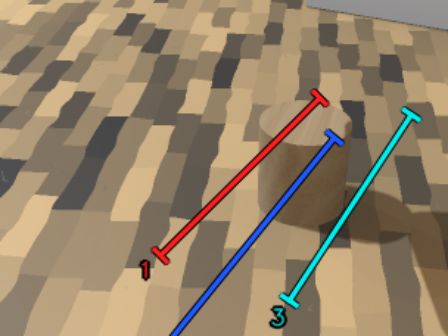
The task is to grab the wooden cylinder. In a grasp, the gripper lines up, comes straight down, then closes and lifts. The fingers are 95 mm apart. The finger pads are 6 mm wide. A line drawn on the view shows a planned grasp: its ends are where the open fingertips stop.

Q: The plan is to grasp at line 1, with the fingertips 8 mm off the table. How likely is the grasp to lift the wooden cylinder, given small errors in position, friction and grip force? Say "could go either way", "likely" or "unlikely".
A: unlikely
